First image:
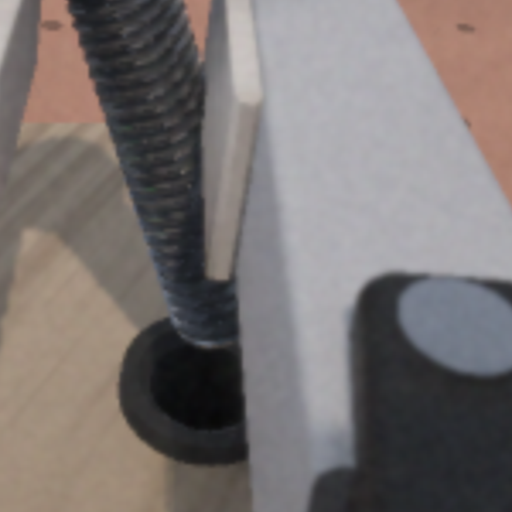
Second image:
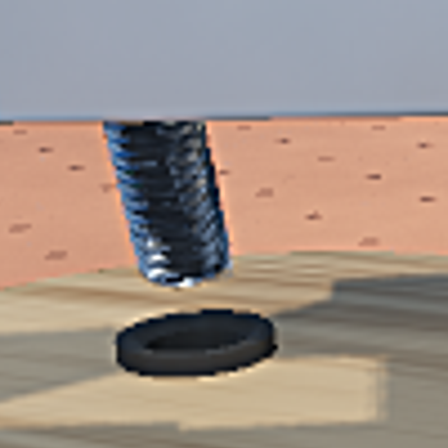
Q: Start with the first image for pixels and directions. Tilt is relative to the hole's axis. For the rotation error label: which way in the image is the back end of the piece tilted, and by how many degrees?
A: Left, 21°

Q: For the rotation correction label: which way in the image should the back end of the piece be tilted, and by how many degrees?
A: Right, 21°

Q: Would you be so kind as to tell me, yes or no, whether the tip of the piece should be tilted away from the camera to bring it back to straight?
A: No

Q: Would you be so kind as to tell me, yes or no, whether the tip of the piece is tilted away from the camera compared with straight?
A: Yes
